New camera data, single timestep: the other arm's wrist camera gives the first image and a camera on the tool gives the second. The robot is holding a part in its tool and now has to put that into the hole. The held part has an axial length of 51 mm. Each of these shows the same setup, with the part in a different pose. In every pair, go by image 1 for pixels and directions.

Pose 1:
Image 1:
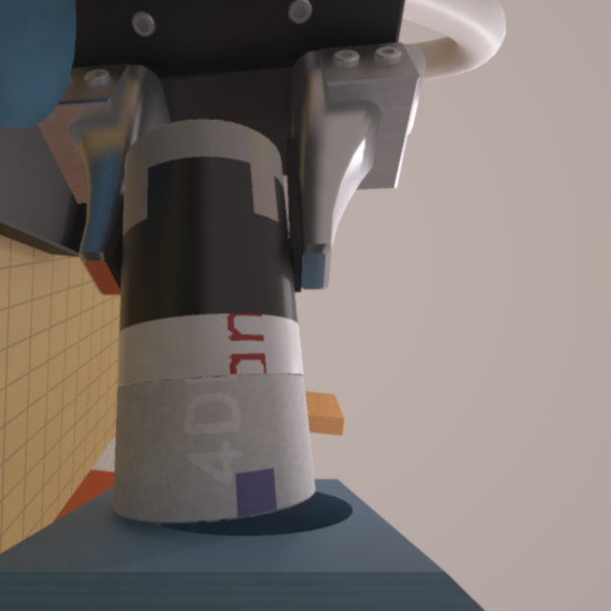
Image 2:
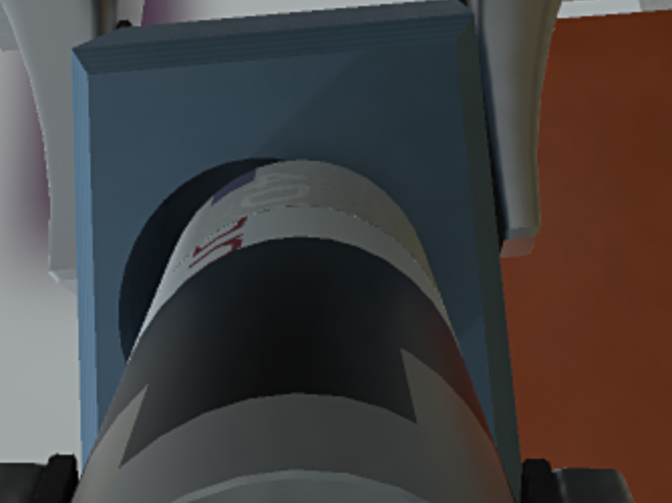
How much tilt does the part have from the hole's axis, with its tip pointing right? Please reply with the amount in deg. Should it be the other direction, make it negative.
+4

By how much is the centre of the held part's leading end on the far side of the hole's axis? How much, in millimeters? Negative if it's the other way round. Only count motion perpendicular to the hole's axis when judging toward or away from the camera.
0

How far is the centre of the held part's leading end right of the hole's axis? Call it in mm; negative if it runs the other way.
-4

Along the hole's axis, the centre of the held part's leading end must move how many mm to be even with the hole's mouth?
1 mm

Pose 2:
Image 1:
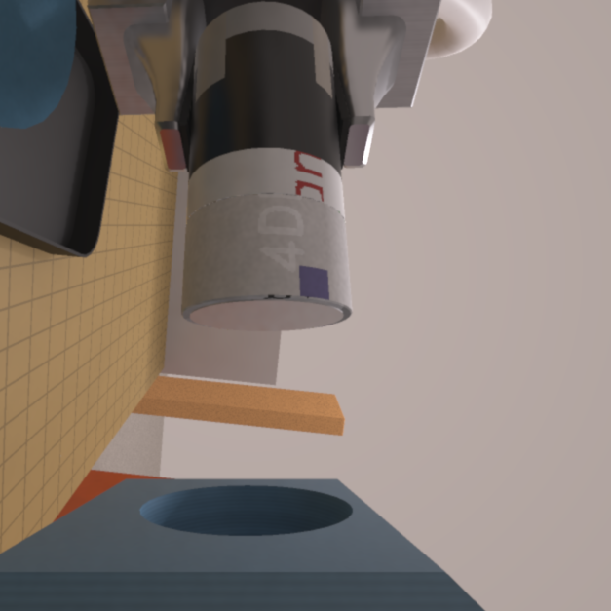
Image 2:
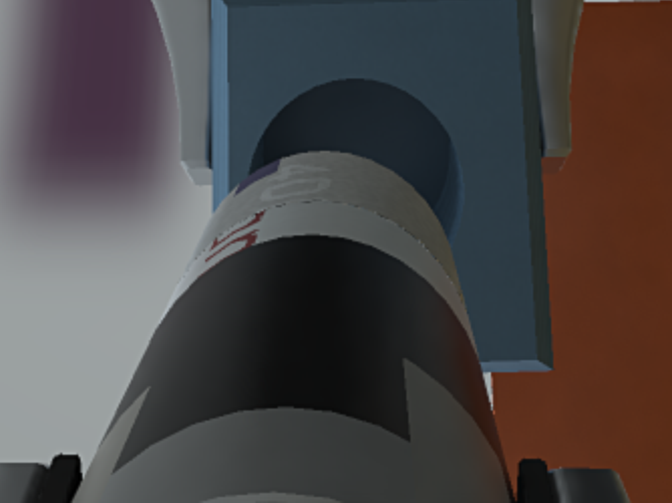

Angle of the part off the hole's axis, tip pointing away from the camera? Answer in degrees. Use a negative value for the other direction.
0

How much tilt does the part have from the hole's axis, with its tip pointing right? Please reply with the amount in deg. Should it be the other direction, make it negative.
0

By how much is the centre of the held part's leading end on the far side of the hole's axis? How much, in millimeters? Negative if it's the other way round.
+1

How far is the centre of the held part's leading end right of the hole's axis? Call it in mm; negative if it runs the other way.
+3

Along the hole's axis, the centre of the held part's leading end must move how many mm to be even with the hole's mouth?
25 mm
